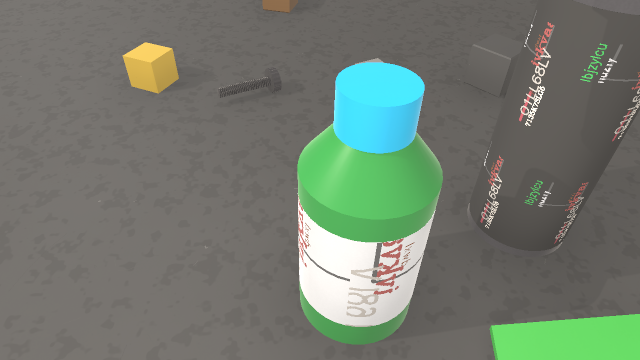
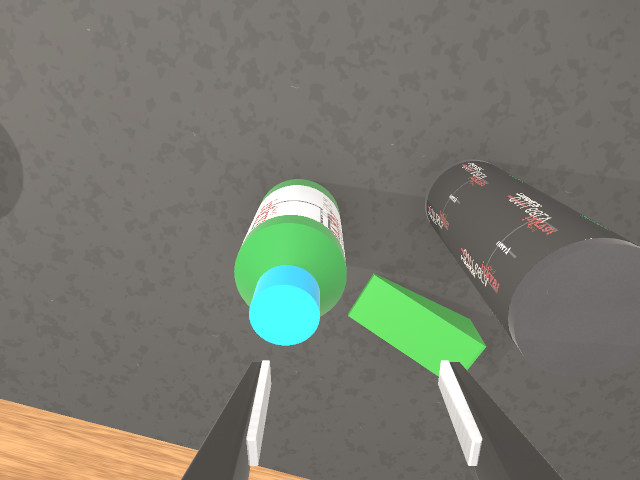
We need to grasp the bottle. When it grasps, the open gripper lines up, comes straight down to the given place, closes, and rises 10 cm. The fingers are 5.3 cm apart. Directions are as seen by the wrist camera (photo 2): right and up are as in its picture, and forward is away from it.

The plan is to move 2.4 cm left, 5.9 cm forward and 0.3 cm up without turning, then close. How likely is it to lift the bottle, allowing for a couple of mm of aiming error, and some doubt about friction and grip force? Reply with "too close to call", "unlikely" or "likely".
unlikely

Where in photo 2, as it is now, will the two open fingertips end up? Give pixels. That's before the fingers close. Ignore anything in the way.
(233, 324) and (349, 323)

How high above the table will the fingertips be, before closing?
9.5 cm

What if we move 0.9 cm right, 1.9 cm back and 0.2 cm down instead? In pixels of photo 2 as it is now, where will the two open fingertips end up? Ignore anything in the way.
(297, 399) and (493, 399)

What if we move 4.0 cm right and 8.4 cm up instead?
(396, 104) and (565, 103)
